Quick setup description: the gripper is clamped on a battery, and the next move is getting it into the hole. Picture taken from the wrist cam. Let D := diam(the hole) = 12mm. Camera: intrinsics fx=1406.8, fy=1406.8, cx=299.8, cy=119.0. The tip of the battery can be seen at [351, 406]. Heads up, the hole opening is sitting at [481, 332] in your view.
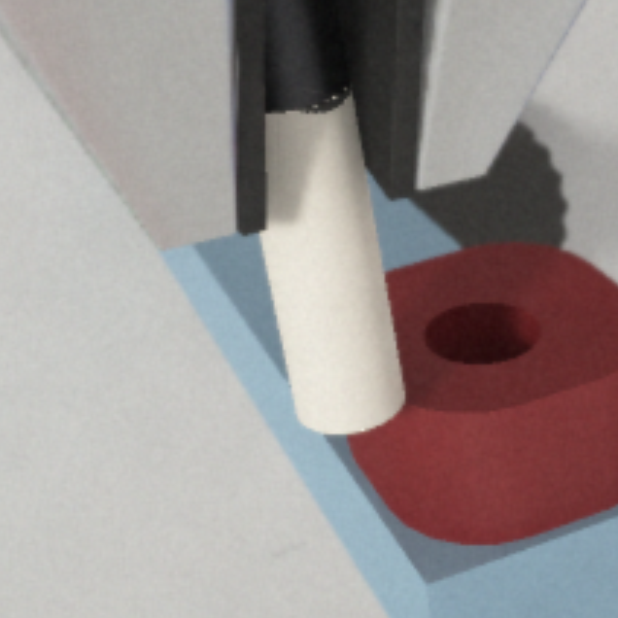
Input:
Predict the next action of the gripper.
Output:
Swing the battery's rear end 3° to the right and 2° toward the viewer, pivoting on its leading end. Move the battery 13.6 mm to the right and 12.0 mm away from the viewer. Then push it straight in.
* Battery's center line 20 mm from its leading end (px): [315, 217]
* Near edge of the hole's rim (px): [487, 364]
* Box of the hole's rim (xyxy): [423, 302, 540, 364]
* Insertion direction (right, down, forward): [0.12, 0.92, 0.38]
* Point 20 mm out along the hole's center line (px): [467, 155]
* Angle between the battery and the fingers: 18°
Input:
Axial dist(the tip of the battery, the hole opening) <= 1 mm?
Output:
Yes
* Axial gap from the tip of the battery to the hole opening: 0.5 mm
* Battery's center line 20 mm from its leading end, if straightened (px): [328, 219]
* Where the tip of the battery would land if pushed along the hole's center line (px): [351, 410]
